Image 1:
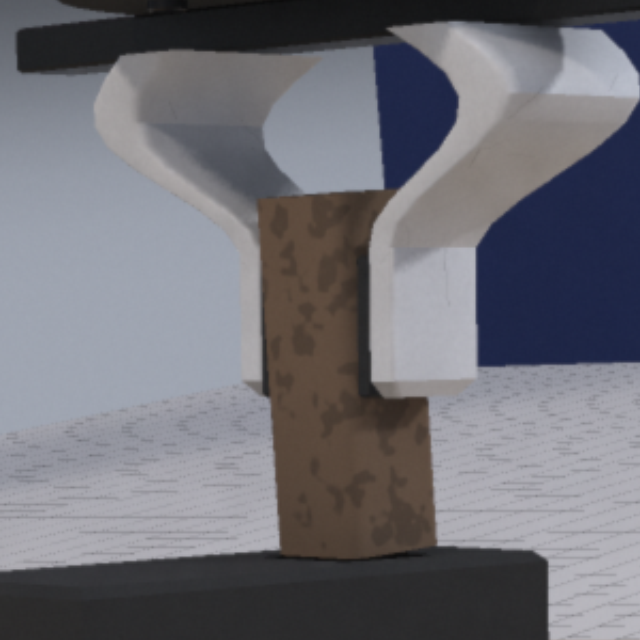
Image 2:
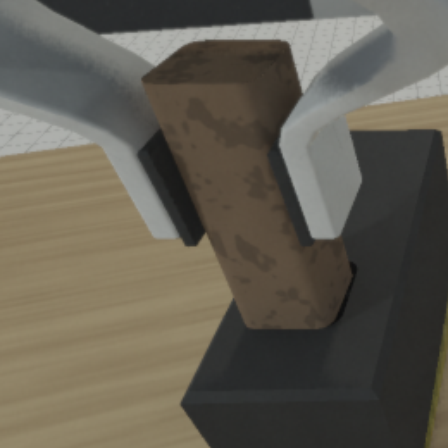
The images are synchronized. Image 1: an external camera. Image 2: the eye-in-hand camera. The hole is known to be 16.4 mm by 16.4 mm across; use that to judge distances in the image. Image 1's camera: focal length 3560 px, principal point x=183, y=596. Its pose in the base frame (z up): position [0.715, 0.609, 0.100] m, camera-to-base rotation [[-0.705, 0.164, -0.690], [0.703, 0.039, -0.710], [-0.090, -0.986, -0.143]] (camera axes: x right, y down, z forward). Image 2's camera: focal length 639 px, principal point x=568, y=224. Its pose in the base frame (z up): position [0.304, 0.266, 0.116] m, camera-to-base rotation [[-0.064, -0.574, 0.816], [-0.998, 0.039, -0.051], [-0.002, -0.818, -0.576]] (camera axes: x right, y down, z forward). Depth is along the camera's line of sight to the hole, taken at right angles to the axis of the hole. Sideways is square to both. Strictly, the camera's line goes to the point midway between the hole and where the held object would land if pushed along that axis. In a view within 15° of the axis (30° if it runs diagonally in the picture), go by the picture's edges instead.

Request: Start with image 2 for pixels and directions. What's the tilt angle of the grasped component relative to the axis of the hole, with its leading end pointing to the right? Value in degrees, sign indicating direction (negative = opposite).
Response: -2
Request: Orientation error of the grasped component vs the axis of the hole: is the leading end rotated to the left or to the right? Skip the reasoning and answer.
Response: left
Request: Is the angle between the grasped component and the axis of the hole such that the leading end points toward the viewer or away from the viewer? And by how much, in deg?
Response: toward, 4°
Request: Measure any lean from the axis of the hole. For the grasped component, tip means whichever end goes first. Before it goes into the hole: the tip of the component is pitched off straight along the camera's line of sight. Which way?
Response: Toward the lens
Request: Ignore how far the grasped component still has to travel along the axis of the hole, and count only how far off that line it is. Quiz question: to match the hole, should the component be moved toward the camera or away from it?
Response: Away from it
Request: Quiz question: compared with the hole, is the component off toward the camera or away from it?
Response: Toward it
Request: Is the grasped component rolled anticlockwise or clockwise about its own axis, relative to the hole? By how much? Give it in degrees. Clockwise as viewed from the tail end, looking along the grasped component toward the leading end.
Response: clockwise, 1°
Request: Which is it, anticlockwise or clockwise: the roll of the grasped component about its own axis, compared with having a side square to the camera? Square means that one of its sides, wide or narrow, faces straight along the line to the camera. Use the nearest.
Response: clockwise
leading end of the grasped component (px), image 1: x=358, y=549
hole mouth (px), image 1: x=347, y=556
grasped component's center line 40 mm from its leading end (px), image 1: x=338, y=228
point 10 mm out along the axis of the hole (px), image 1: x=346, y=475
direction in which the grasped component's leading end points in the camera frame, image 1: [0.07, 0.99, 0.13]
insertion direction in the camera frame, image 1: [0.02, 1.00, 0.08]
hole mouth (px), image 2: x=305, y=292
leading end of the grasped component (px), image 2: x=300, y=297
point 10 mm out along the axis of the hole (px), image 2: x=289, y=252
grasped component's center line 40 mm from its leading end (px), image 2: x=229, y=89
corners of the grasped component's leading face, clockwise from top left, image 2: x=273, y=269, x=355, y=269, x=331, y=329, x=240, y=329
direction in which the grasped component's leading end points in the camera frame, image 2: [0.00, 0.80, 0.60]
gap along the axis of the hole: 1 mm
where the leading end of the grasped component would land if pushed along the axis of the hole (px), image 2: x=301, y=300
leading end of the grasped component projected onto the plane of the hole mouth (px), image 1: x=358, y=555
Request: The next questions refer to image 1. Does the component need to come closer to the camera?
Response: Yes.
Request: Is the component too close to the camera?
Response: No.
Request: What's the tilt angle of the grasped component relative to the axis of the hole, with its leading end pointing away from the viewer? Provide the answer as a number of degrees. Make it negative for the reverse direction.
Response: 3
